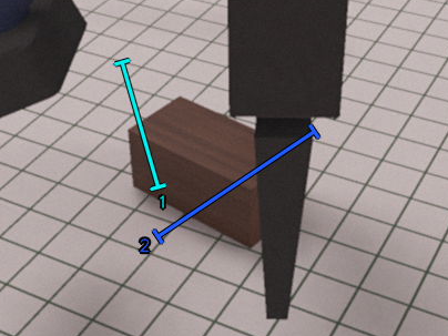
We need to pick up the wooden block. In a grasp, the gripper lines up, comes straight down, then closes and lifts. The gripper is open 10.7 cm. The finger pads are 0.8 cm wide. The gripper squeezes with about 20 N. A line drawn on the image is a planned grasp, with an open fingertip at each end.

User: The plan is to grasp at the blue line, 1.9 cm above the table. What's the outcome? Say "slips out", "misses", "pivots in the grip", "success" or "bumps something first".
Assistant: success
